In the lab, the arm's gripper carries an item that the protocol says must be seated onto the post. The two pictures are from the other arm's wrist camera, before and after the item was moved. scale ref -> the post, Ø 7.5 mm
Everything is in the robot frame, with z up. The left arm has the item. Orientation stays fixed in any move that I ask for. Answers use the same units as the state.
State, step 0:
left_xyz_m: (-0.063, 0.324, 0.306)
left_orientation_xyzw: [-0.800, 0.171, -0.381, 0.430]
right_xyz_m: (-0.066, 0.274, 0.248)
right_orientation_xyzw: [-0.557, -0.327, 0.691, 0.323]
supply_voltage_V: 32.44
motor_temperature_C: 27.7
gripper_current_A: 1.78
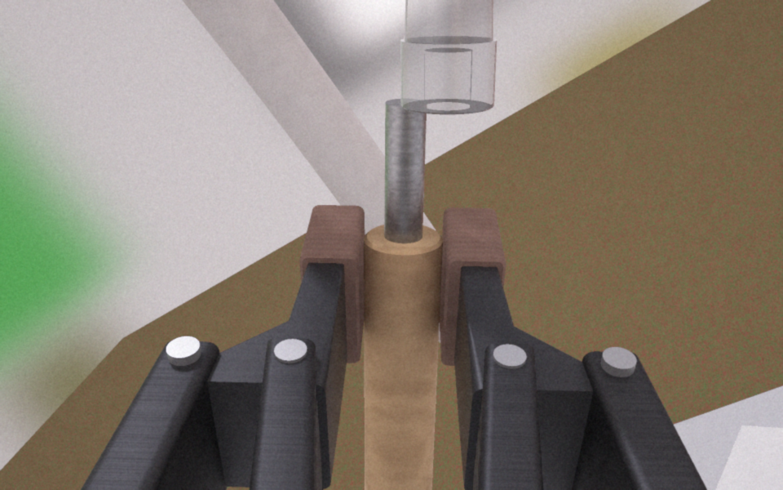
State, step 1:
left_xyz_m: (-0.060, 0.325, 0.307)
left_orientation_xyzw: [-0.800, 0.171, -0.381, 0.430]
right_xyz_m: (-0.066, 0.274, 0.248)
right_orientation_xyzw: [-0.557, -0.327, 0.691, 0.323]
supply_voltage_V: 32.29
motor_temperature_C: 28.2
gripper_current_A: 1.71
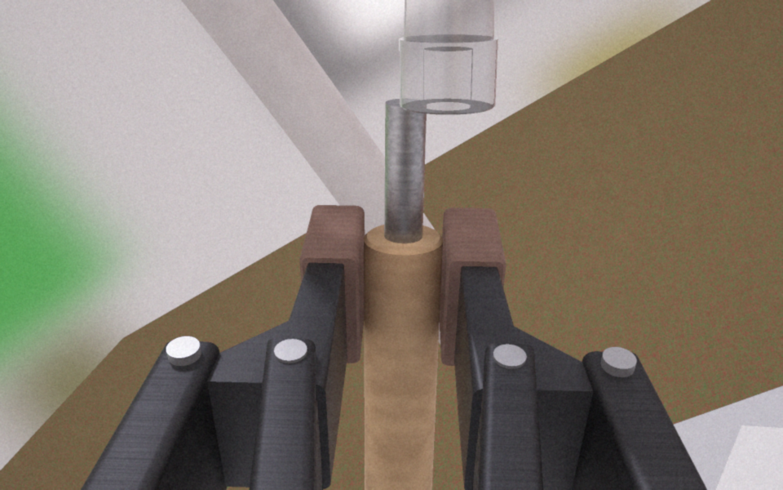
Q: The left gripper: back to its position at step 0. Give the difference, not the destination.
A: (-0.003, -0.001, -0.001)

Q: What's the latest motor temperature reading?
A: 28.2 C
